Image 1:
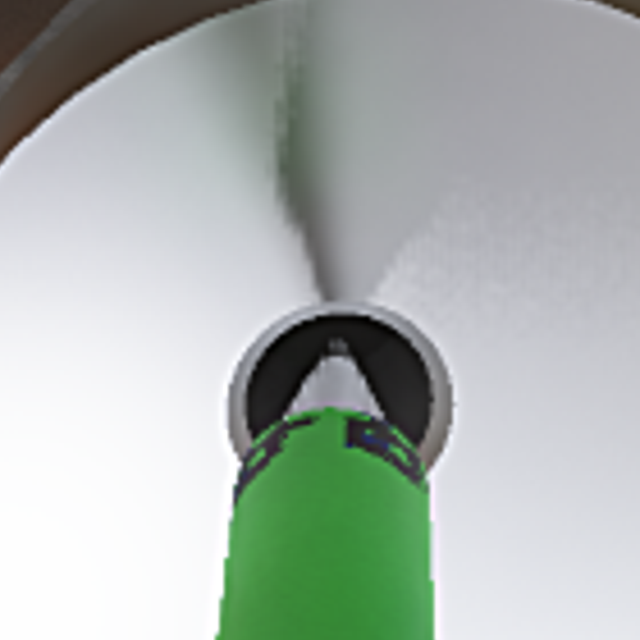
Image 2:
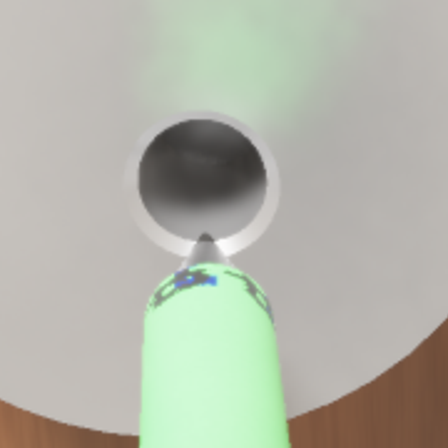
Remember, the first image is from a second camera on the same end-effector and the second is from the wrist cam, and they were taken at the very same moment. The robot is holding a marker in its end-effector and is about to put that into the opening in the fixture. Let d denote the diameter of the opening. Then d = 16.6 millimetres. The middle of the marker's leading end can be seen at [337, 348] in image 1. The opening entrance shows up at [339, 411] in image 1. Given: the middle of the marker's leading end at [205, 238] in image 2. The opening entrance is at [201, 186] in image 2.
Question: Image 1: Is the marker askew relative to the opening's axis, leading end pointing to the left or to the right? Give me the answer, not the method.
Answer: right
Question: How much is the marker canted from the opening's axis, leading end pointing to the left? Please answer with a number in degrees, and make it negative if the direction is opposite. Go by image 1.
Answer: -3
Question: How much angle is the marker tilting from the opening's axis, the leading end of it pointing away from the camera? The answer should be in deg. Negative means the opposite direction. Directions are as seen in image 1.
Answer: -1
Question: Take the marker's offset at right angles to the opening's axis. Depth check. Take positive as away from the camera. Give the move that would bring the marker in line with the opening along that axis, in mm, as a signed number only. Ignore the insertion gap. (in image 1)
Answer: +6.4
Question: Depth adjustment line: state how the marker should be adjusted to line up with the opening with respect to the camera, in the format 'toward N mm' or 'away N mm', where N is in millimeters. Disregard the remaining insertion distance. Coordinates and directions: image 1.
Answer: away 6.4 mm
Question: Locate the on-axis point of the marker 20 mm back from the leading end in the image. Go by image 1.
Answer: [333, 444]
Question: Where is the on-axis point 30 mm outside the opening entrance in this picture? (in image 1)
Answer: [355, 555]
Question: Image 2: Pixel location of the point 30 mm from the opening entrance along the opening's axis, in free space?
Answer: [191, 275]
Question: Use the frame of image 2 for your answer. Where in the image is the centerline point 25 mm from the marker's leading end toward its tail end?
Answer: [208, 308]
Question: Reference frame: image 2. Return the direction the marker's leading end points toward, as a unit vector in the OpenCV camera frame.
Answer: [-0.10, -0.45, 0.89]
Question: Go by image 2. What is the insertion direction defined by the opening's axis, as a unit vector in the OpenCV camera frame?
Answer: [-0.04, -0.48, 0.88]
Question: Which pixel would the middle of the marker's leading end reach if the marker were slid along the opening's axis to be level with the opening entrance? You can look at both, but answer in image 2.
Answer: [206, 233]
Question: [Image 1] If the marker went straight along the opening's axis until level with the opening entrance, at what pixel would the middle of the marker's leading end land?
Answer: [336, 340]
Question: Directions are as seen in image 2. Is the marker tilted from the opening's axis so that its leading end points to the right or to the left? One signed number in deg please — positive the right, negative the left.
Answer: -3
